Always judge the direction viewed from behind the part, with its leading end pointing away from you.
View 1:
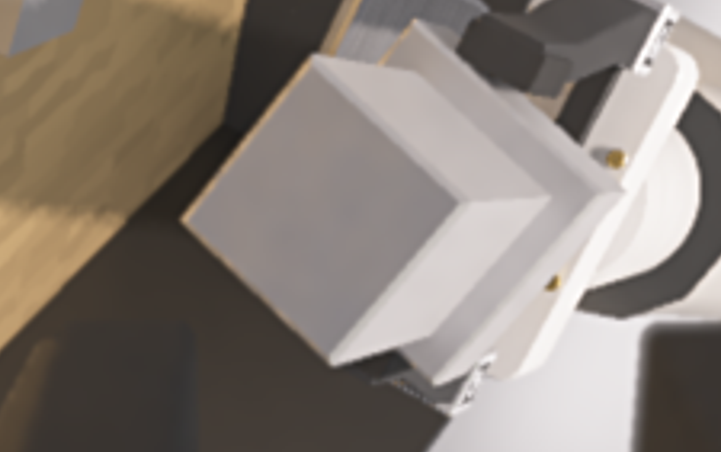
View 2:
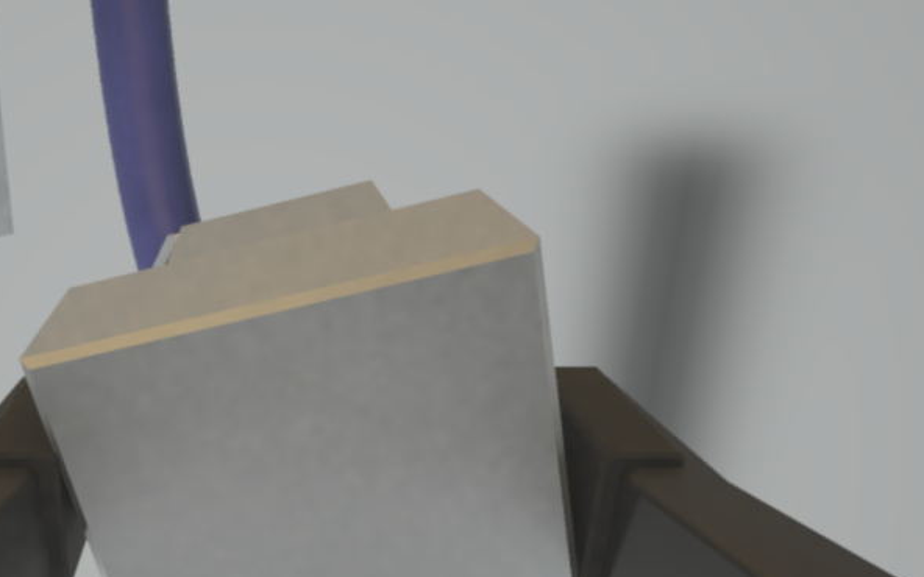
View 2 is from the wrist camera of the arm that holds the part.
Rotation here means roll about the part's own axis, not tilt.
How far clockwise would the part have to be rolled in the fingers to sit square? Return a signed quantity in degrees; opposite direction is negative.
14
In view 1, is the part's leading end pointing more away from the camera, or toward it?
toward
